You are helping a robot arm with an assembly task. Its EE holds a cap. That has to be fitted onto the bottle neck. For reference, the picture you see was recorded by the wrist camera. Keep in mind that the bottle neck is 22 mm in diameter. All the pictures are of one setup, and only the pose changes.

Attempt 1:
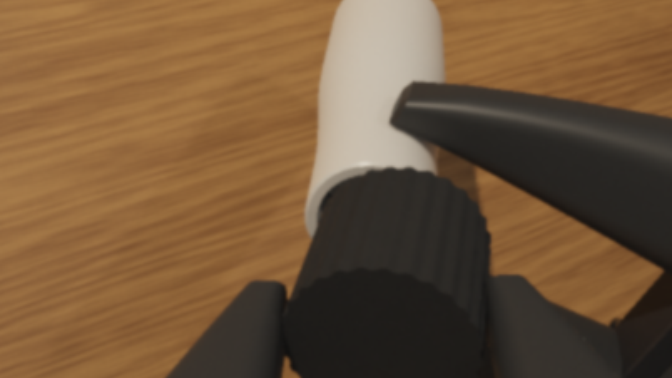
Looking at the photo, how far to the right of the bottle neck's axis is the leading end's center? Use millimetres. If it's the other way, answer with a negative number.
5.4
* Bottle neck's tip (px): (371, 221)
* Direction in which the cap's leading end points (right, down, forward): [0.14, -0.56, 0.82]

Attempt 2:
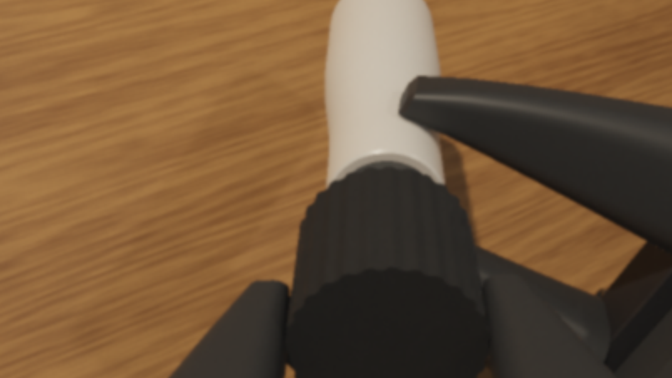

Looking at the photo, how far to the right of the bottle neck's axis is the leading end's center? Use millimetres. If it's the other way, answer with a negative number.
-0.3
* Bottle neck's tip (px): (386, 203)
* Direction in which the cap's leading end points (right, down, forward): [-0.03, -0.56, 0.83]

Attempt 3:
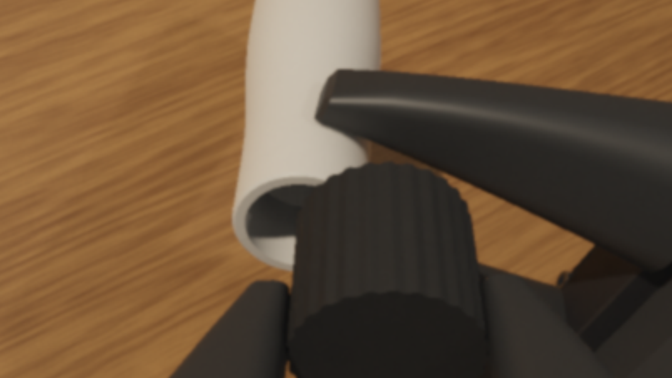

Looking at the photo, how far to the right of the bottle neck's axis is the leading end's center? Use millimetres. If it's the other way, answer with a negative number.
12.9
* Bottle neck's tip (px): (302, 226)
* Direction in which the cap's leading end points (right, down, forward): [-0.03, -0.69, 0.72]

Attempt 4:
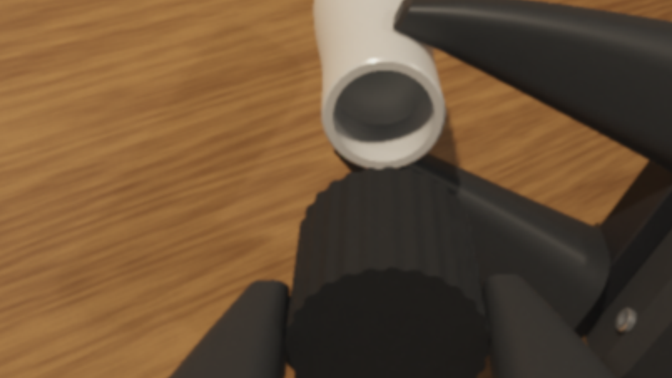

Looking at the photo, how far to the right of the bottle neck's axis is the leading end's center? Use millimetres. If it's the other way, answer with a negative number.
-1.7
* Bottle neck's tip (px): (383, 117)
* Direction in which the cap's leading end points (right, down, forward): [-0.03, -0.56, 0.83]

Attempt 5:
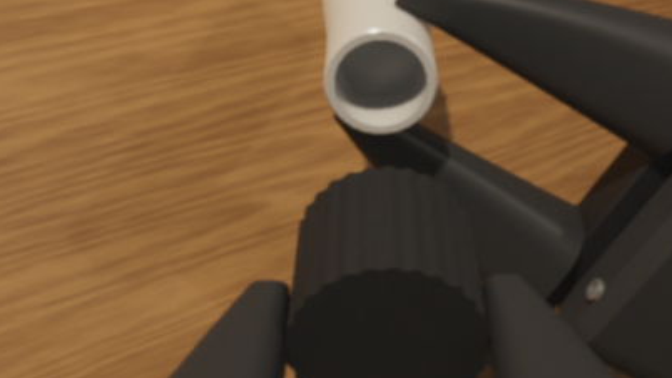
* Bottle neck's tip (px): (380, 84)
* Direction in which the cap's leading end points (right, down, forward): [-0.03, -0.56, 0.83]

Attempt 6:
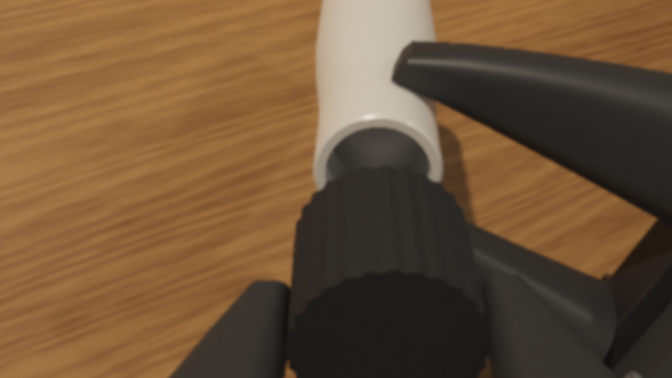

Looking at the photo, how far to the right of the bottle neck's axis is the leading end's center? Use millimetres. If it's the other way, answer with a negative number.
0.4
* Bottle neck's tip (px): (378, 174)
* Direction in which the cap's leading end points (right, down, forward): [-0.06, -0.57, 0.82]

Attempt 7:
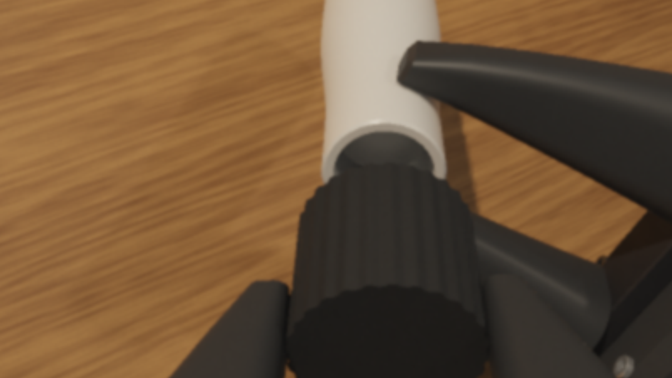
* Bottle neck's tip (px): (384, 174)
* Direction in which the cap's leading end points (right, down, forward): [-0.02, -0.65, 0.76]

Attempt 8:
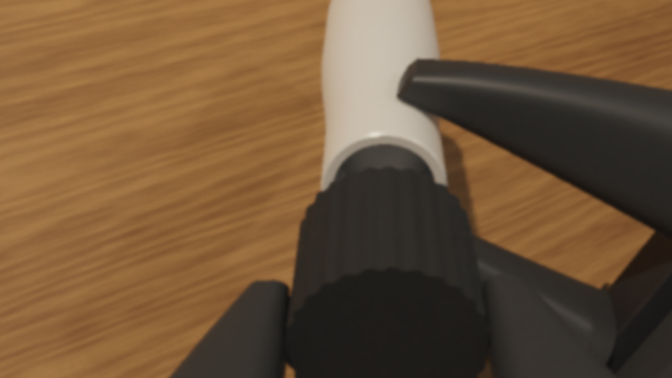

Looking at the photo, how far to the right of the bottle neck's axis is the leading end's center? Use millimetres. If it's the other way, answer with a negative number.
0.0
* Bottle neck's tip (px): (384, 189)
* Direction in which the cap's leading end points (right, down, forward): [-0.03, -0.56, 0.83]
